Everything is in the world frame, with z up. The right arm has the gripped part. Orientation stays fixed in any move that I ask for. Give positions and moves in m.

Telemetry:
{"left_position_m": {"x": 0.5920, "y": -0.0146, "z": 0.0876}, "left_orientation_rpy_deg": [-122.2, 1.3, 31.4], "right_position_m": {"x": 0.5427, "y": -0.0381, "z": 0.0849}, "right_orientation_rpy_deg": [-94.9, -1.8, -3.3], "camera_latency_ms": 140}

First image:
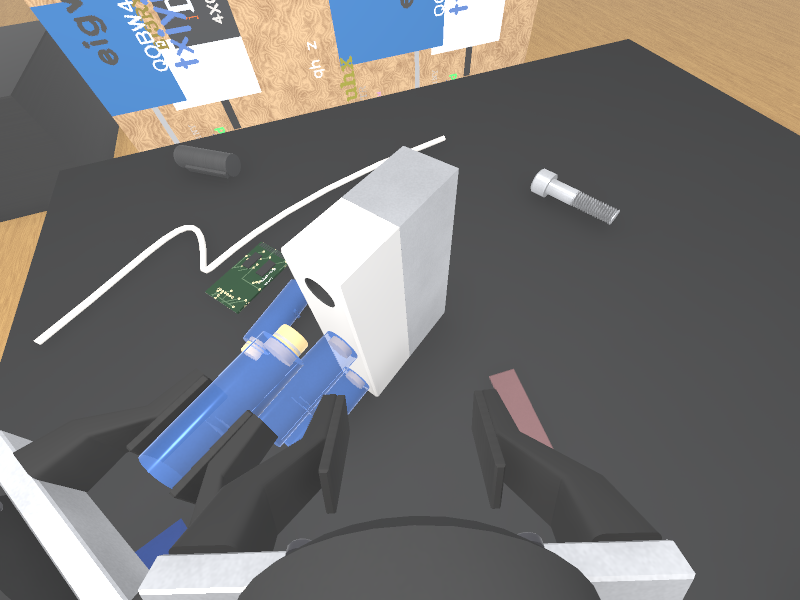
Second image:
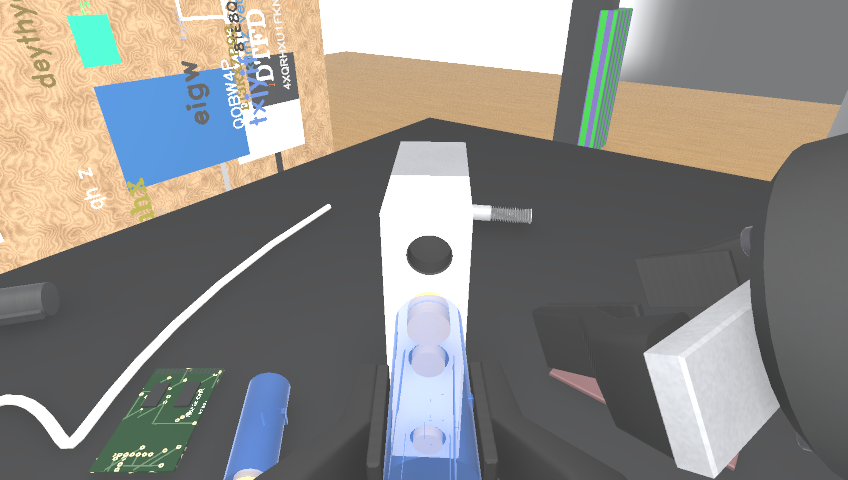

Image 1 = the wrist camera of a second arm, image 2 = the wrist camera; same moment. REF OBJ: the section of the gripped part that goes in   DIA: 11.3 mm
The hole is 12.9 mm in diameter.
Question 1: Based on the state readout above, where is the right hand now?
{"x": 0.5427, "y": -0.0381, "z": 0.0849}
